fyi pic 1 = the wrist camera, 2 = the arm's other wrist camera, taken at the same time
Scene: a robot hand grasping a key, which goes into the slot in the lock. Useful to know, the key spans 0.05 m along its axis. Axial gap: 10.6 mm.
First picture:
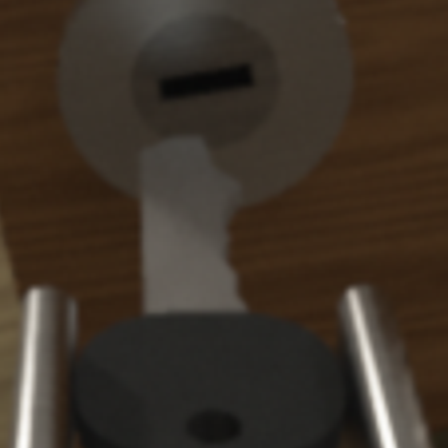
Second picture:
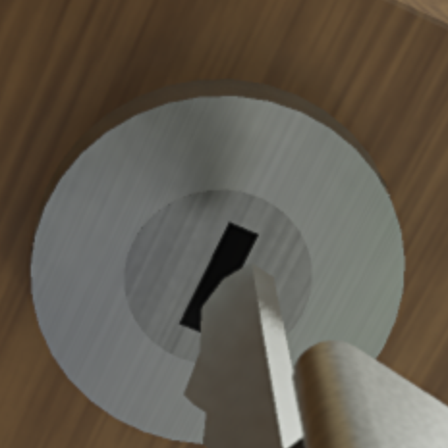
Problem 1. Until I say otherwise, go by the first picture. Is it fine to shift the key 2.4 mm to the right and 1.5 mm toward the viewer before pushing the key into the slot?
Not yet. Roll the key 11 degrees anticlockwise, as seen from its back end. Then make that move, and slide it straight in.
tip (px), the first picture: [187, 146]
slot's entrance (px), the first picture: [205, 82]
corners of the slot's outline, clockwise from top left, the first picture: [156, 78], [251, 62], [255, 85], [161, 102]
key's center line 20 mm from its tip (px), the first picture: [196, 253]
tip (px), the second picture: [223, 300]
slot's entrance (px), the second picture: [218, 279]
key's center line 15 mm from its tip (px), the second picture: [236, 392]
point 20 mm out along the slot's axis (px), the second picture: [233, 393]
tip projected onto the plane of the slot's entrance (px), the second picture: [216, 245]
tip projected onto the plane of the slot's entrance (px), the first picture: [183, 98]
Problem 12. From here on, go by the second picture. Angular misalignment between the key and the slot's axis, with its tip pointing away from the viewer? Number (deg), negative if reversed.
0
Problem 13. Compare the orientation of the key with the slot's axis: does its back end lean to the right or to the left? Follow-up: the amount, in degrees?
0 degrees
